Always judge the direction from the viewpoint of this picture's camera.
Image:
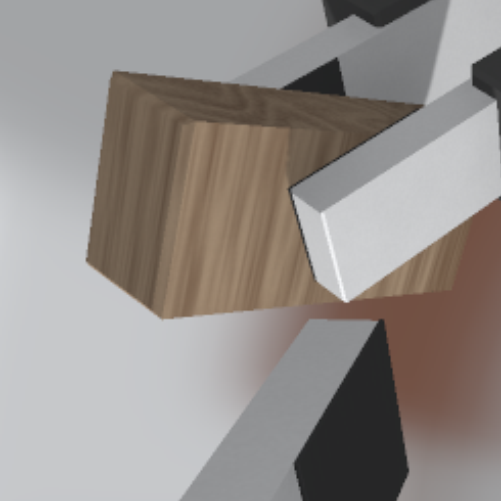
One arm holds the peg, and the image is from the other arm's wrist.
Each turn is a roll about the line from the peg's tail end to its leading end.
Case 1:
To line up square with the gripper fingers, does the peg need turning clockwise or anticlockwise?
clockwise

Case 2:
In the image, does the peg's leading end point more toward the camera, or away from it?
toward
